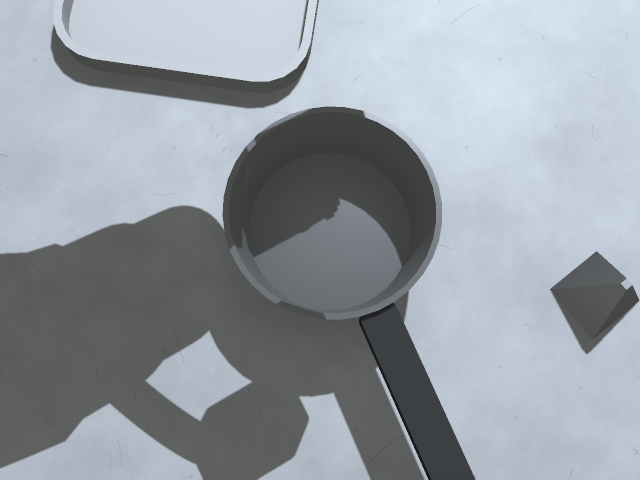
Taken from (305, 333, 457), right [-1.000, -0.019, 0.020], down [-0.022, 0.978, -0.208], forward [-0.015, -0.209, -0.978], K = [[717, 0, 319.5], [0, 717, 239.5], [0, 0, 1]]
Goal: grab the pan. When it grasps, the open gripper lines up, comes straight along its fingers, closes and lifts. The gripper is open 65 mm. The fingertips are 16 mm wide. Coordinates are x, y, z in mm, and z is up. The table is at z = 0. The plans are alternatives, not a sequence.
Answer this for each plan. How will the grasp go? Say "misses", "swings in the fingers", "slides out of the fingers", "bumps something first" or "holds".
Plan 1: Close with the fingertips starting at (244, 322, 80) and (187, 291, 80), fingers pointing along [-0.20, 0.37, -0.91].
misses
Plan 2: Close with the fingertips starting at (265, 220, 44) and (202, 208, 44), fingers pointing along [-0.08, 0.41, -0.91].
swings in the fingers
